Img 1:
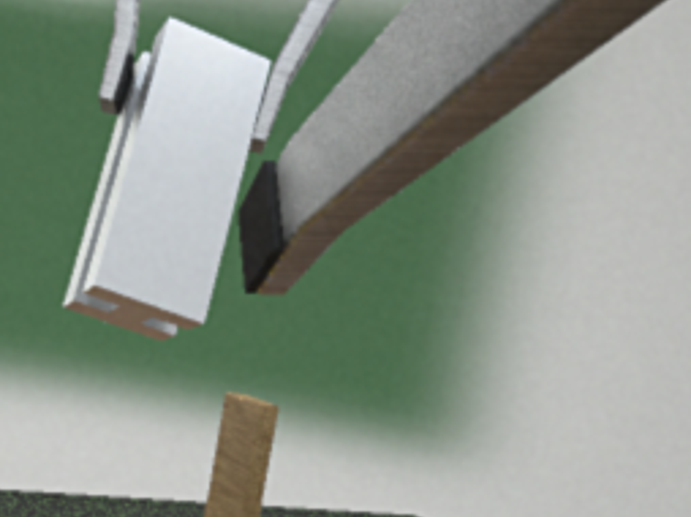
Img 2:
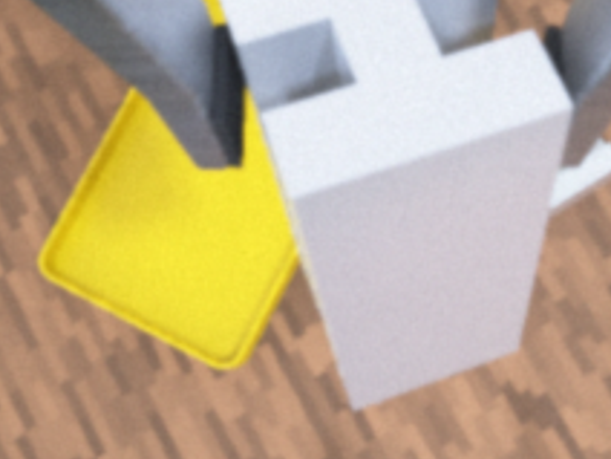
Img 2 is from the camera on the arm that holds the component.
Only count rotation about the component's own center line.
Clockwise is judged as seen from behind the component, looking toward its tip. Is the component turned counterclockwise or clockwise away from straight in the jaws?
Counterclockwise
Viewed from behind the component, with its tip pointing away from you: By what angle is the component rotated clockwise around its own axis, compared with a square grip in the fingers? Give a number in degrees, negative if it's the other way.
-19.1
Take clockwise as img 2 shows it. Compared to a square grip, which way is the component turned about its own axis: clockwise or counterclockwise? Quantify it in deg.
Counterclockwise, 19.1°
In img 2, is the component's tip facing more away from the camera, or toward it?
Away
